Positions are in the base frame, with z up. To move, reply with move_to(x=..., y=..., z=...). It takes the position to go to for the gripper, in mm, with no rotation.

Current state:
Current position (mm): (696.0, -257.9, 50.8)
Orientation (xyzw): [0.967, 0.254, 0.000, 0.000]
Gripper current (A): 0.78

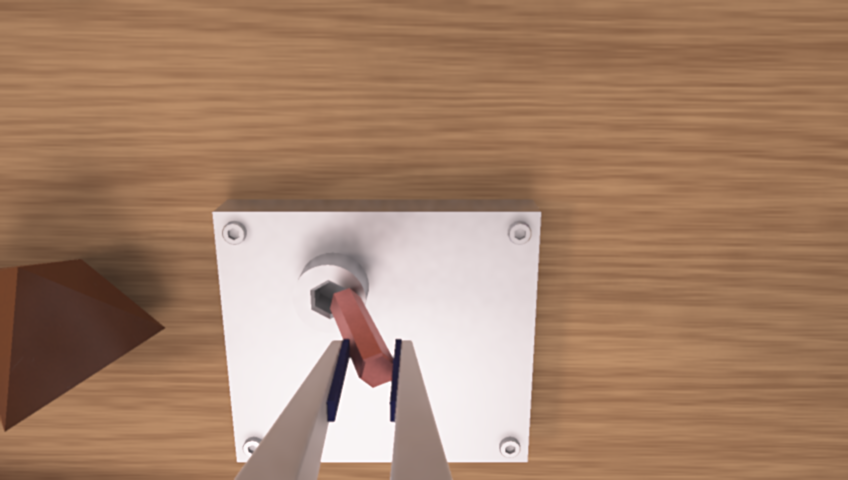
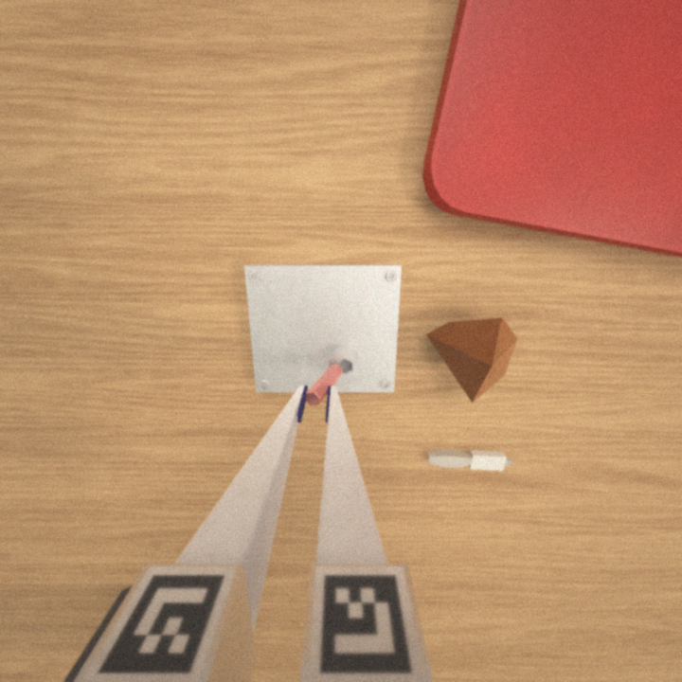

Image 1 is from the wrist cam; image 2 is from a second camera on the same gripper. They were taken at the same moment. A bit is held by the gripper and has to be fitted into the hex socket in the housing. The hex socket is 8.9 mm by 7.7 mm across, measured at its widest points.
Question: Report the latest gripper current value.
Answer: 0.78 A
